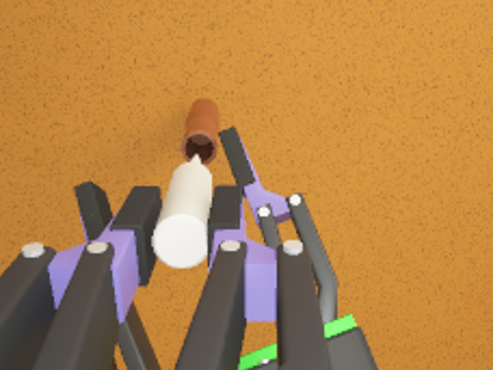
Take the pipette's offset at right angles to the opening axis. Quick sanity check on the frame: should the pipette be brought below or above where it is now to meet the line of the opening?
Above
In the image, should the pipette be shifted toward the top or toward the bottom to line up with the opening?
Toward the top
